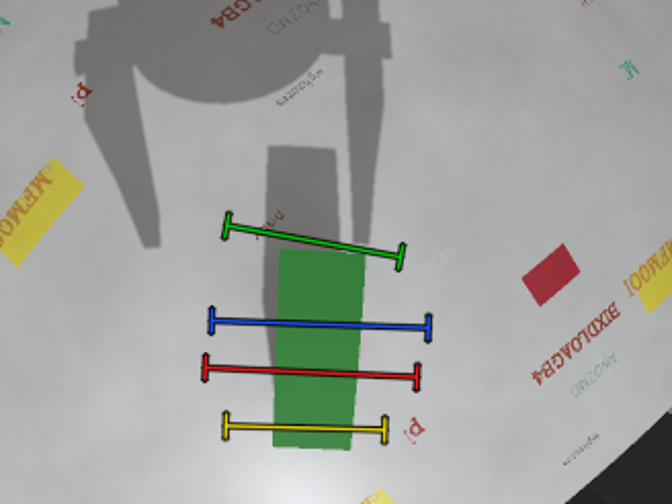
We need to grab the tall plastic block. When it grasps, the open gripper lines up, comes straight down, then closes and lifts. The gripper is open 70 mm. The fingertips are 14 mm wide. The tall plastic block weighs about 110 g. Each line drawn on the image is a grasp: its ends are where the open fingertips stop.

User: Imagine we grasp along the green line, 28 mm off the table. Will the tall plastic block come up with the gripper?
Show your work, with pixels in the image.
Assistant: Open fingertips: [226, 225] and [400, 257]
Way in: clear.
The fingers overlap it by 40 mm from their tips.
Width at the pads: 27 mm
Once gripped, the pads press on it head-on.
Weight: about 110 g
Center of mass: [311, 339], 34 mm horizontally from the middle of where it's gripped
The pads can hold that.
Answer: Yes
